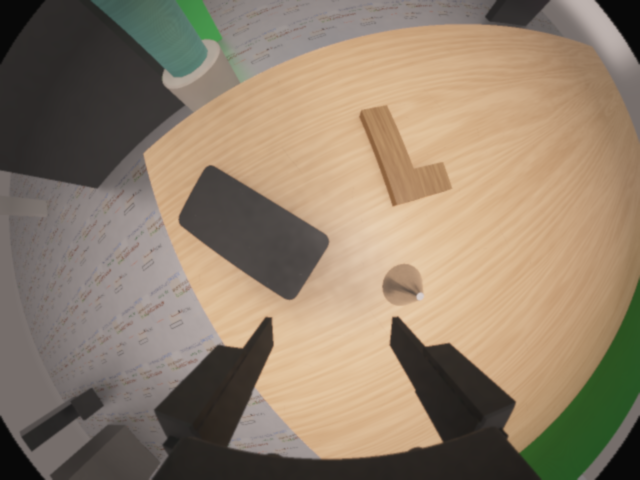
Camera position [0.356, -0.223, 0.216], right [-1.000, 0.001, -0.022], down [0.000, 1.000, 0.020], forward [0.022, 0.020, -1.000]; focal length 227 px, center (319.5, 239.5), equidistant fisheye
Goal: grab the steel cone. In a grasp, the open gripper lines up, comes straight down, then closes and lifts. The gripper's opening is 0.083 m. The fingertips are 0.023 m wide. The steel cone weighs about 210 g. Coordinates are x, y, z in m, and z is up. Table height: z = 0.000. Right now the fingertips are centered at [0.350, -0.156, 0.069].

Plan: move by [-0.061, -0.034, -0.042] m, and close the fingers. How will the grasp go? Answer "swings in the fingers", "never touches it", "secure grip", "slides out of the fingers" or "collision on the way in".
slides out of the fingers
